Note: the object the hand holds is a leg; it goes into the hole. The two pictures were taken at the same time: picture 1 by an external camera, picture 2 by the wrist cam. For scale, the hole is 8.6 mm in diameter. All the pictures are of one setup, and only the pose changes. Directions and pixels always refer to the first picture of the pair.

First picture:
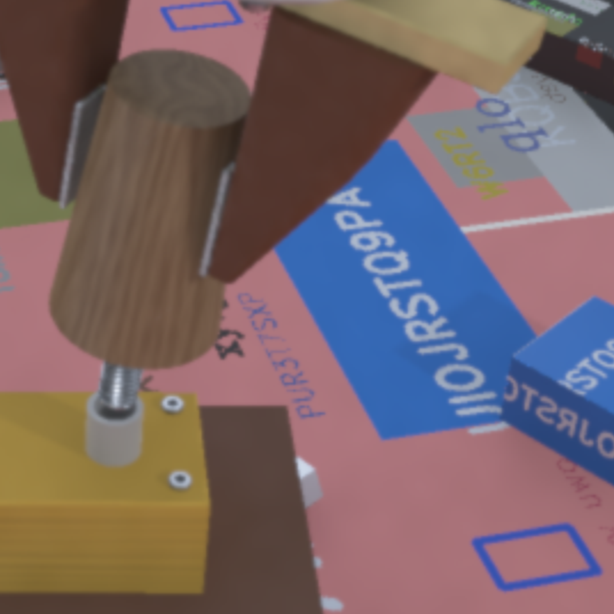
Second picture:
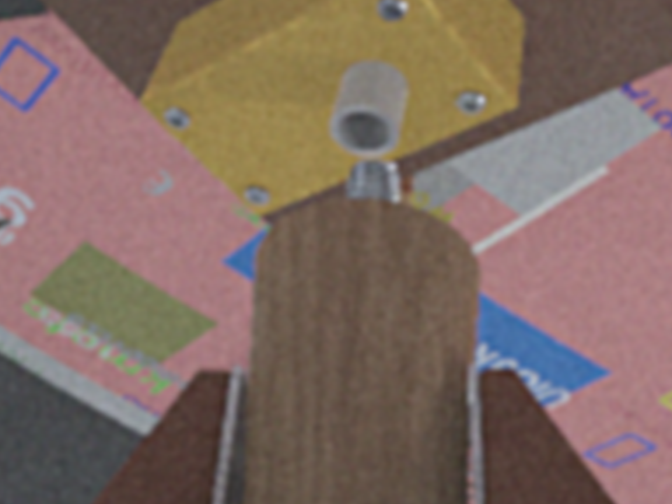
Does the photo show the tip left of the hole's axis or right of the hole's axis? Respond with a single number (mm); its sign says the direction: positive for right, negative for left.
0.3

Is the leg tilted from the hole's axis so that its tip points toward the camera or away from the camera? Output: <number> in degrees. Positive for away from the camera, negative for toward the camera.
1

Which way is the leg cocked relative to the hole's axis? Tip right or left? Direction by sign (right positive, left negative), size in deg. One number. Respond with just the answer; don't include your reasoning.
-7

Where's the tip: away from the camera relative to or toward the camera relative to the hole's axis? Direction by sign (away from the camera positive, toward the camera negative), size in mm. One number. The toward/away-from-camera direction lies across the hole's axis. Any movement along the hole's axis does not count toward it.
-4.2
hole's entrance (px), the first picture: (115, 406)
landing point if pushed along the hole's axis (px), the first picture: (115, 420)

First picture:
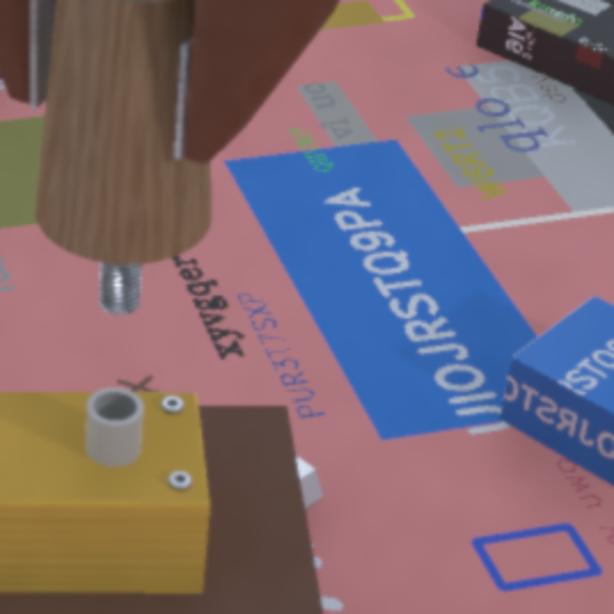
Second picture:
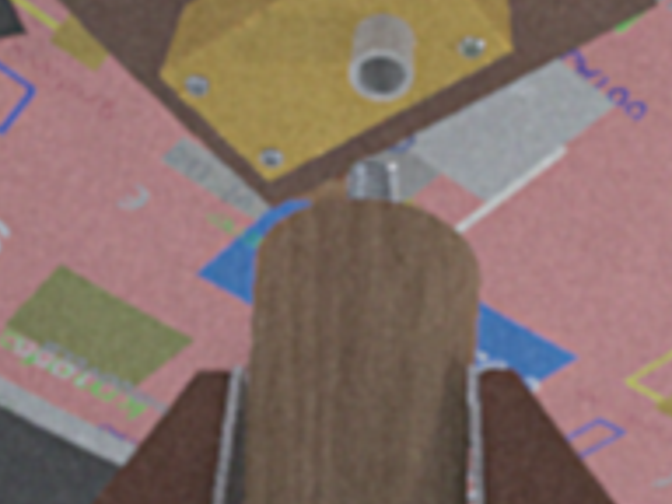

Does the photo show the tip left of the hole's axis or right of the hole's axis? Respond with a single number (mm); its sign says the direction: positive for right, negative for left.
0.0

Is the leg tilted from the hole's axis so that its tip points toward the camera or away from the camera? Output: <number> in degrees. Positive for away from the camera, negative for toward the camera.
0

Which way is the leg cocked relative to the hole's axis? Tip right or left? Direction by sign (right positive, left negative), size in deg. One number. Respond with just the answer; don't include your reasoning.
0

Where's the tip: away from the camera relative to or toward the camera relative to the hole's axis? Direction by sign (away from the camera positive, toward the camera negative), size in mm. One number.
0.0
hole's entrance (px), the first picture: (115, 406)
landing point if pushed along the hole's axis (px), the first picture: (115, 406)
